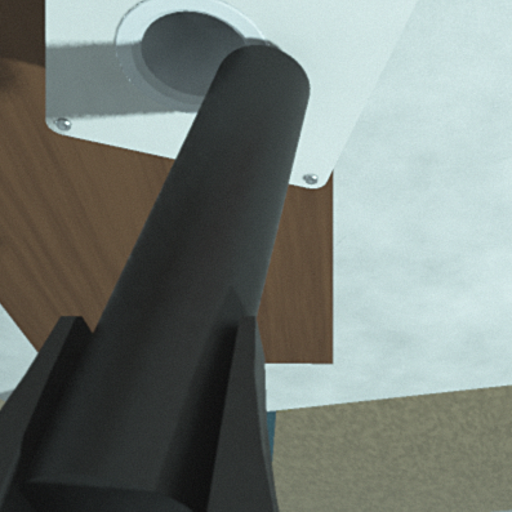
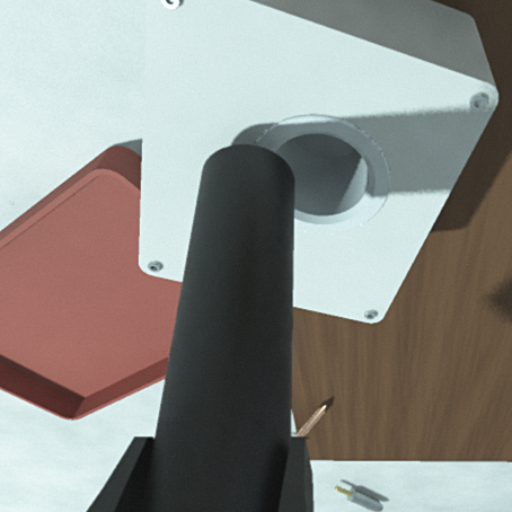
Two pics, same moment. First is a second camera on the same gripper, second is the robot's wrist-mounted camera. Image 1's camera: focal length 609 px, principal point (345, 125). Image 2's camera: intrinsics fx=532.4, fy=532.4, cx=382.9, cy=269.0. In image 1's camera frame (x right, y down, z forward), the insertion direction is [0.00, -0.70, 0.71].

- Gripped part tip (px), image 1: (263, 86)
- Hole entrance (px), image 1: (194, 60)
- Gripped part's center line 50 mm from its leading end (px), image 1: (217, 217)
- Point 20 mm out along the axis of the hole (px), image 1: (181, 109)
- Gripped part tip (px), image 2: (249, 180)
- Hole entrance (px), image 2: (318, 181)
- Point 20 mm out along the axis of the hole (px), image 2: (312, 223)
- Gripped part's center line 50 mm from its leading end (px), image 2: (235, 326)
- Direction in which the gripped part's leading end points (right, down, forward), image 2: [-0.09, -0.78, 0.62]
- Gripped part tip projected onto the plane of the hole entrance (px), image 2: (252, 169)
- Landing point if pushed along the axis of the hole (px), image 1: (265, 72)

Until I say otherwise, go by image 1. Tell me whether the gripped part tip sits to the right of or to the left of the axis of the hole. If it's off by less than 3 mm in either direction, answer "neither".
Right

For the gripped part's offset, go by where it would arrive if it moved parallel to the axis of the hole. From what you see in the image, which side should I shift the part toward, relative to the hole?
The left

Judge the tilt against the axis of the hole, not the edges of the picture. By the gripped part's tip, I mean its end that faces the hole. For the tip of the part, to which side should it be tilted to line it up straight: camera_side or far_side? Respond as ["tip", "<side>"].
["tip", "camera_side"]

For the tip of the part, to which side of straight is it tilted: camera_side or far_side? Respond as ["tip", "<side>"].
["tip", "far_side"]

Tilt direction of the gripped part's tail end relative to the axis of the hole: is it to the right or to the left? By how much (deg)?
Left, 7°

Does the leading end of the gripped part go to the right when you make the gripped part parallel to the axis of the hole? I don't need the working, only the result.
No
